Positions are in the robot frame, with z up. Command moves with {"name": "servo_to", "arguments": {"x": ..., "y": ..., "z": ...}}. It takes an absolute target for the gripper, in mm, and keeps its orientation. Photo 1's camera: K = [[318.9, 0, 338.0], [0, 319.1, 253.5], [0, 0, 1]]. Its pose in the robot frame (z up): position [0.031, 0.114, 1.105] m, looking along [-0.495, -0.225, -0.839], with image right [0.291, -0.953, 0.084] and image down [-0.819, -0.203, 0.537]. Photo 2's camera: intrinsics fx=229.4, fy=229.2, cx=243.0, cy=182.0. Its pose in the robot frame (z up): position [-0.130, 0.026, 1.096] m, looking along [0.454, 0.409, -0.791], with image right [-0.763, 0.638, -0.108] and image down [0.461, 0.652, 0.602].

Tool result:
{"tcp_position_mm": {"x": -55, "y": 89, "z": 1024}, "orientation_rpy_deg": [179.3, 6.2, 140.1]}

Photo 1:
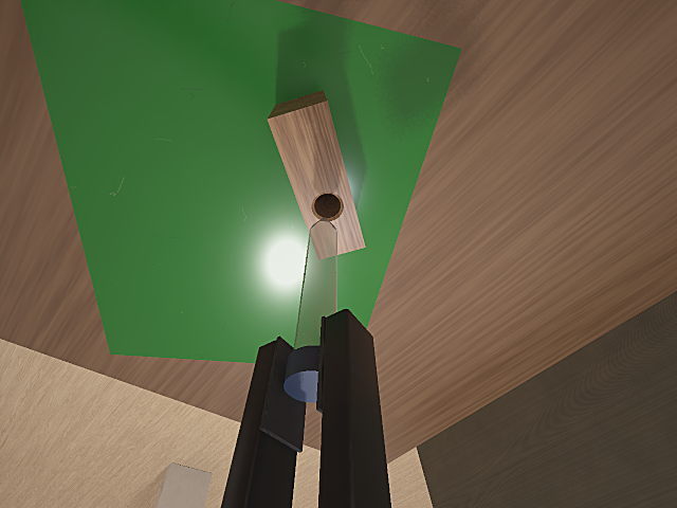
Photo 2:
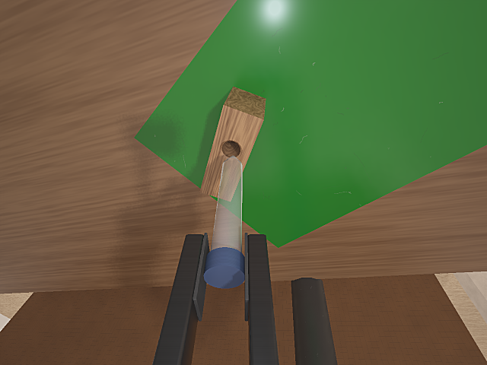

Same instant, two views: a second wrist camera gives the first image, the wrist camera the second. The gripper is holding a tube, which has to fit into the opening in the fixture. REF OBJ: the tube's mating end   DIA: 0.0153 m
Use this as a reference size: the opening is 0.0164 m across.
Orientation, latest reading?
[179.3, 6.2, 140.1]
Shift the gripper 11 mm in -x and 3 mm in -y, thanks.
{"name": "servo_to", "arguments": {"x": -66, "y": 86, "z": 1024}}
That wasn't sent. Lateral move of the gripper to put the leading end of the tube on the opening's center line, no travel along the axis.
{"name": "servo_to", "arguments": {"x": -52, "y": 87, "z": 1024}}
